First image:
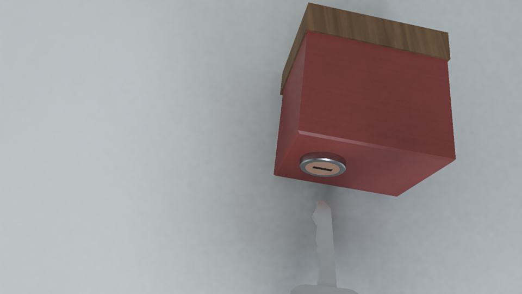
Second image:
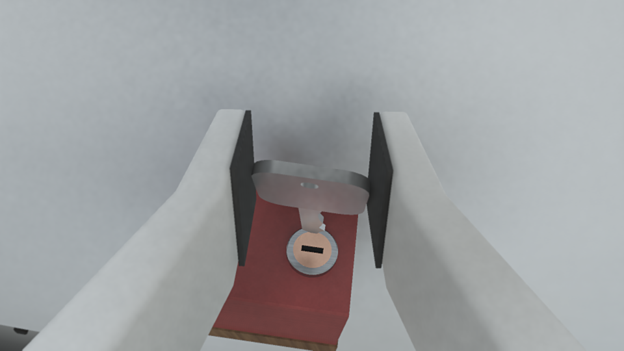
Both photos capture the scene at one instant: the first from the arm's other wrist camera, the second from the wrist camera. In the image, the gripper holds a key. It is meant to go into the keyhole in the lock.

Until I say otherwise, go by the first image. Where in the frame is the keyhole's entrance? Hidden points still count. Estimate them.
[322, 168]

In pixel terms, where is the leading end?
[320, 201]

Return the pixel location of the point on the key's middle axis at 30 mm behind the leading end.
[324, 280]

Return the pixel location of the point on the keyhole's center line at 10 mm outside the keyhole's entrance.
[320, 193]

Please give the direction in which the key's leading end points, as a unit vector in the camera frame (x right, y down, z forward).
[0.03, -0.80, 0.60]

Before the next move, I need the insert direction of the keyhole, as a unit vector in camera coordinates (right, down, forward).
[0.12, -0.90, 0.42]

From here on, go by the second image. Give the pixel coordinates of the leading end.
[314, 230]

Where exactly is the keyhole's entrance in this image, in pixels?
[312, 249]

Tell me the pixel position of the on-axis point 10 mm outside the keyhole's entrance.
[314, 237]

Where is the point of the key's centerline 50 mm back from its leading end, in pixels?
[311, 184]

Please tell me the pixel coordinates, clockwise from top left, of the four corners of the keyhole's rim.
[301, 244], [323, 248], [322, 254], [300, 250]

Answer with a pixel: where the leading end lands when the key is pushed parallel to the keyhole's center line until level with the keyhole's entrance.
[312, 245]

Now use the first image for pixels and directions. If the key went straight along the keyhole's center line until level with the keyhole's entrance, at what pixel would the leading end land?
[322, 170]

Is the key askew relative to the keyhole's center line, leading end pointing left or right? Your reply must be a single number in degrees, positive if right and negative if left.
-6

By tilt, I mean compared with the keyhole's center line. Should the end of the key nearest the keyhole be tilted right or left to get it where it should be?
right

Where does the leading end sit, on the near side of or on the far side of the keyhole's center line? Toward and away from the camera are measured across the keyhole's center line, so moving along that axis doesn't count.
Far side

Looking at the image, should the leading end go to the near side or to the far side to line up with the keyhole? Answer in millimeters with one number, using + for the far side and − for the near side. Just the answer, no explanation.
-1.4

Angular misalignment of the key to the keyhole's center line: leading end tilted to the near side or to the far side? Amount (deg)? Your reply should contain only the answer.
Far side, 12 deg

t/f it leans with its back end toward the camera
true

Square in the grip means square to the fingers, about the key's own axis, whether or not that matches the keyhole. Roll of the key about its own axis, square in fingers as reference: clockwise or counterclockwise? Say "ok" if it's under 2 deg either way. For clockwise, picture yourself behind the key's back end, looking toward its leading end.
Clockwise
